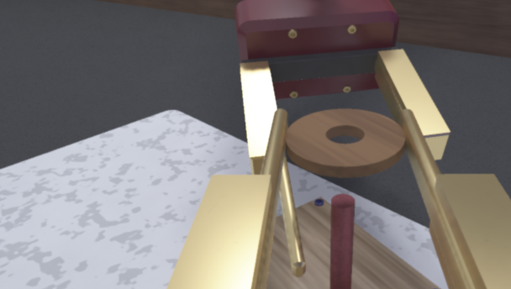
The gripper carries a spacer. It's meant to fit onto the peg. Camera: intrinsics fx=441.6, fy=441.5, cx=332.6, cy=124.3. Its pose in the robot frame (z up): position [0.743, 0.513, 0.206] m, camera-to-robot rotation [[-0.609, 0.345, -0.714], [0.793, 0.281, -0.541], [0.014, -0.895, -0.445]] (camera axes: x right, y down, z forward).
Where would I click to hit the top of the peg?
[343, 200]
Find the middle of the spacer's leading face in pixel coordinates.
[345, 144]
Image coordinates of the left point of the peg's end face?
[331, 200]
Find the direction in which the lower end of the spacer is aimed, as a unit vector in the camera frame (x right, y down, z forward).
[0.01, 0.89, 0.46]
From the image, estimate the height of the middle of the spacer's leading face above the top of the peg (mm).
26.9
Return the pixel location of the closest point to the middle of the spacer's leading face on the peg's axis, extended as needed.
[344, 140]
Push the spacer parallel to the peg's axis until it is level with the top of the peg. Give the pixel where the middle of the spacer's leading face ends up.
[343, 205]
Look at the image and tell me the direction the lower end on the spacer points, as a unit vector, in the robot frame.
[-0.03, 0.01, -1.00]
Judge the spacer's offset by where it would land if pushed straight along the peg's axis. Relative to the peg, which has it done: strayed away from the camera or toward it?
toward
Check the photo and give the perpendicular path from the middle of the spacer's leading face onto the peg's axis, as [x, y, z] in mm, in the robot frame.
[-2.5, -1.9, 0.0]
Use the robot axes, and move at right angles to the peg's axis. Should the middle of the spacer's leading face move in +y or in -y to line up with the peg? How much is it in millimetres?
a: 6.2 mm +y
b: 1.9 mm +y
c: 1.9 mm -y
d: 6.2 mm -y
c
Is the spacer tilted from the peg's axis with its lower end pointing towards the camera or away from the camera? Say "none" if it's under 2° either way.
none
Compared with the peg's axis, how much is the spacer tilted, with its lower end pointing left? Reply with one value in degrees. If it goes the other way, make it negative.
-1.2
